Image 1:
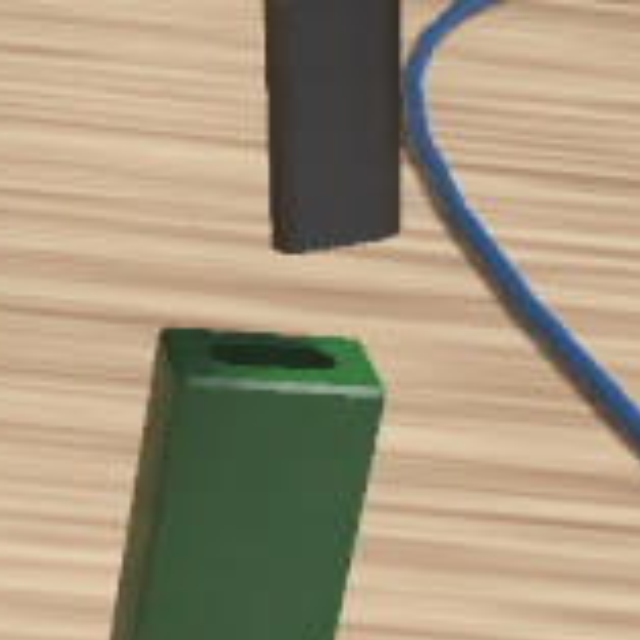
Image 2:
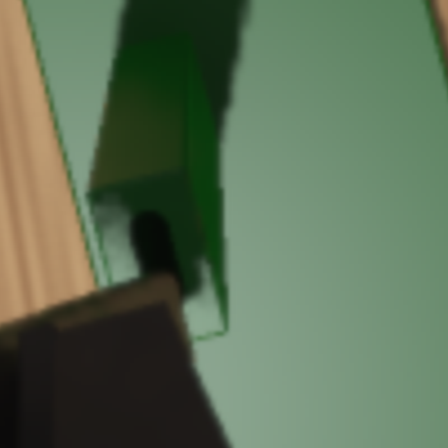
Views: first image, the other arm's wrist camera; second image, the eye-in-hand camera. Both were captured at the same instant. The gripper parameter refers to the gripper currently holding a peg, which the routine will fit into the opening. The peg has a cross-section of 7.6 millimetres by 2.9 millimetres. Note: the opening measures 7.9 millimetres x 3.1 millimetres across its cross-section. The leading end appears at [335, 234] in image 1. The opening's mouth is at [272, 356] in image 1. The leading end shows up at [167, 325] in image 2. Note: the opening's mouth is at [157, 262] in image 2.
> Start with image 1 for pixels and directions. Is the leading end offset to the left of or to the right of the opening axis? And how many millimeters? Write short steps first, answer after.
Leading end at [335, 234], opening at [272, 356]
Gap along the axis ≈ 7.7 mm
Pushed straight in, it lands at [312, 357]
Its miss has a component of 39.4 px to the right
Scale that way ≈ 16.84 px/mm
Offset = 39.4 / 16.84 = 2.3 mm
Answer: 2.3 mm right
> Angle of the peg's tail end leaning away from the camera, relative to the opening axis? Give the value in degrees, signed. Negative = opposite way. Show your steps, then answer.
If it were straight, the peg would be seen about 70° from end-on
It's seen about 59° from end-on
Its tail end leans 70 - 59 = 11° nearer to the camera, so its leading end points further from the camera
Answer: -11
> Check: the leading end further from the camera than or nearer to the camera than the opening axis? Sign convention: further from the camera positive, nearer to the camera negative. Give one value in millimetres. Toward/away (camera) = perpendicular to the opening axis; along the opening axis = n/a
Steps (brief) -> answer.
Image 1: leading end at [335, 234], opening at [272, 356]
Image 2: leading end at [167, 325], opening at [157, 262]
Let g be the gap along the axis, d the offset away from image 1's camera, and s the offset to the right in image 1
s ≈ 2.3 mm
In image 1 it looks 7.4 mm out along the axis: 0.92 g + 0.38 d = 7.4
In image 2 it looks 1.0 mm across the axis (right is positive): 1.0 d + 0.07 s = 1.0
Solving: g = 7.7 mm, d = 0.8 mm
Answer: 0.8
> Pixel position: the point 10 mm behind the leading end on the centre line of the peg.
[333, 77]
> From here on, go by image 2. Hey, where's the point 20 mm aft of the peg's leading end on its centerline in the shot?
[98, 356]
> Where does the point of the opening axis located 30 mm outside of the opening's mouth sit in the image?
[148, 393]
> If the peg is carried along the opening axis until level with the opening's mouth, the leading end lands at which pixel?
[168, 294]
